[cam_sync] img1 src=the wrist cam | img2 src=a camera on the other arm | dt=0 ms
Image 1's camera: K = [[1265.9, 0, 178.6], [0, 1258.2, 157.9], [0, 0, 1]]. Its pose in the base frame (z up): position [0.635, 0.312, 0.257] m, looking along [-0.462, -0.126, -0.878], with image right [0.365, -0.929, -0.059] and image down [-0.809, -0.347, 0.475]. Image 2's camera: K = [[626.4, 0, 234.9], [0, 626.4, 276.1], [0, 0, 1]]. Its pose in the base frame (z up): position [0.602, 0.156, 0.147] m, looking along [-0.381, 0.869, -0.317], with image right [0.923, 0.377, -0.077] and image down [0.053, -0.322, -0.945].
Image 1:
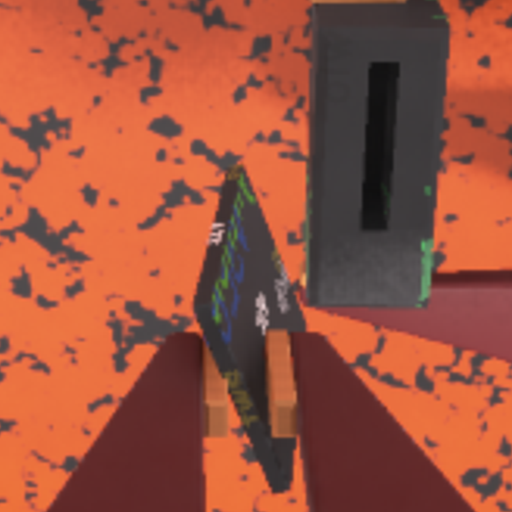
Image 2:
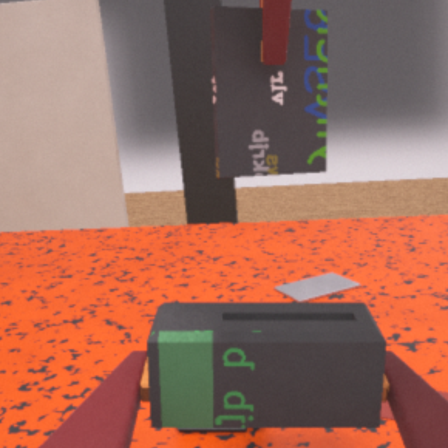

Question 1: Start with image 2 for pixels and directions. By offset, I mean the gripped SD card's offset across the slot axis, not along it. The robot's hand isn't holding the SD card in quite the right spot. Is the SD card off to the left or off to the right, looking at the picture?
It's off to the left.
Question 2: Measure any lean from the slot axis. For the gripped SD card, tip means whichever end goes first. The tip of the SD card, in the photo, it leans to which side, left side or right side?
right
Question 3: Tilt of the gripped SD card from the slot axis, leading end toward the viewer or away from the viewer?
toward
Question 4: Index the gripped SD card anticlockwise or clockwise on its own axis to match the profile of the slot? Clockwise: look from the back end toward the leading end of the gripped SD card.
clockwise
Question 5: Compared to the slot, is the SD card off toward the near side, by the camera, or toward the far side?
Toward the far side, 15.3 mm.
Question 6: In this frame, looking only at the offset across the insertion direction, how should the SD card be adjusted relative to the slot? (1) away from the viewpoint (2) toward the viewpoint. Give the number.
2
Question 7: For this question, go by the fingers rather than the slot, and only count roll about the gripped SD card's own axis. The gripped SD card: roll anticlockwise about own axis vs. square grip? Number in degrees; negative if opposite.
+21
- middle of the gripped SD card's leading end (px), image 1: (268, 247)
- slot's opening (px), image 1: (379, 148)
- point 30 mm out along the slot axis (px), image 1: (401, 249)
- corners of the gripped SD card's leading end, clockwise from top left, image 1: (227, 166), (243, 162), (308, 325), (292, 328)
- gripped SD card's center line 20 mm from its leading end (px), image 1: (253, 337)
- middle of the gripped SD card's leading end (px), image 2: (272, 175)
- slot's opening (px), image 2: (288, 316)
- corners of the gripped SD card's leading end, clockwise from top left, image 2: (216, 177), (321, 171), (326, 172), (219, 178)
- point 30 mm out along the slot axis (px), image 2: (292, 162)
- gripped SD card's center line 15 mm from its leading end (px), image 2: (271, 99)
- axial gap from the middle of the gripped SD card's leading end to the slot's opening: 25.1 mm
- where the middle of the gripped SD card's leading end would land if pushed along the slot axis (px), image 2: (270, 289)
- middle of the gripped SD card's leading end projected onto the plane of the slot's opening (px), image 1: (267, 164)
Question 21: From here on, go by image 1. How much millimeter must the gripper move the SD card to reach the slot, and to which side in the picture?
15.7 mm to the right
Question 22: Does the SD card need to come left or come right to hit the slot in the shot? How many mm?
Right, 15.7 mm
